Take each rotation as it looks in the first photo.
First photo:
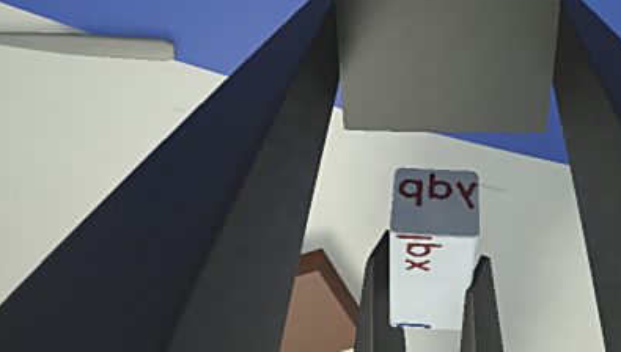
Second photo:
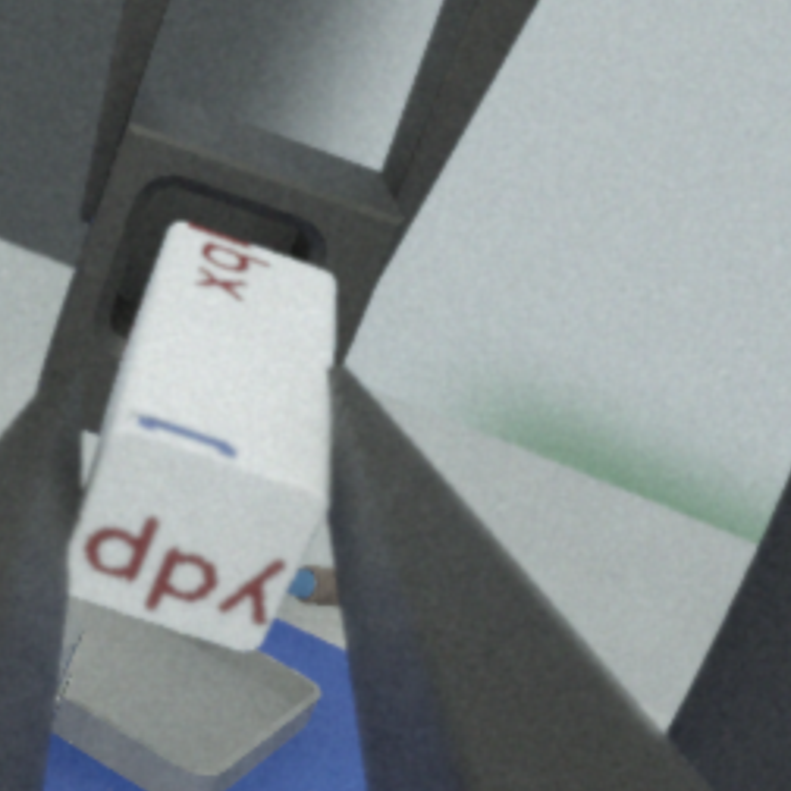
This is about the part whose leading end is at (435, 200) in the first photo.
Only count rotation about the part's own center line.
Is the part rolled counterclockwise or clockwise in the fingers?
Counterclockwise

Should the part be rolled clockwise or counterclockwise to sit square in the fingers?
Clockwise
